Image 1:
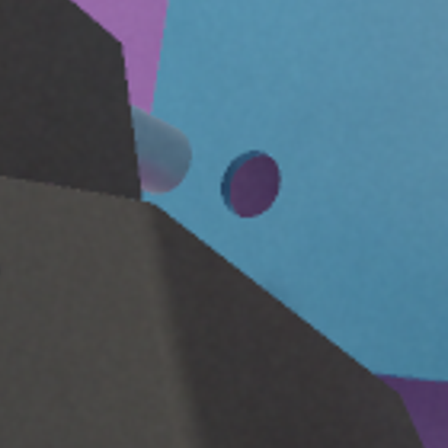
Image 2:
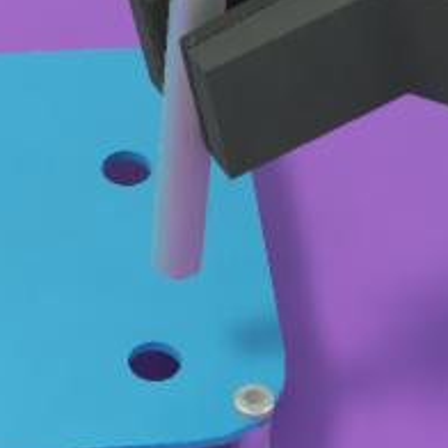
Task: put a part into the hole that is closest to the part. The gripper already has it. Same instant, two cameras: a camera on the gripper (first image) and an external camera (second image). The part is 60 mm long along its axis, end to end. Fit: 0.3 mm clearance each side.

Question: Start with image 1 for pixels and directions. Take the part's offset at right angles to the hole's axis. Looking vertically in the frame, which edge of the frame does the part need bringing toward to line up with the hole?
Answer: The top edge

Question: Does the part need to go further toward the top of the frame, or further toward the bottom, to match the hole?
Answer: Further toward the top

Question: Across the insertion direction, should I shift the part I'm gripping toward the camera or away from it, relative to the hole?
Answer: I should shift it away from the camera.

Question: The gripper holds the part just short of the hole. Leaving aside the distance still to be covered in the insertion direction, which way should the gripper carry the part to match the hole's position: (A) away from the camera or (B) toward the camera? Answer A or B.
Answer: A

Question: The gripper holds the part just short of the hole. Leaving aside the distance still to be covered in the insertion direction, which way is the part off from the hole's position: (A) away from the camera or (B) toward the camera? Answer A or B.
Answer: B
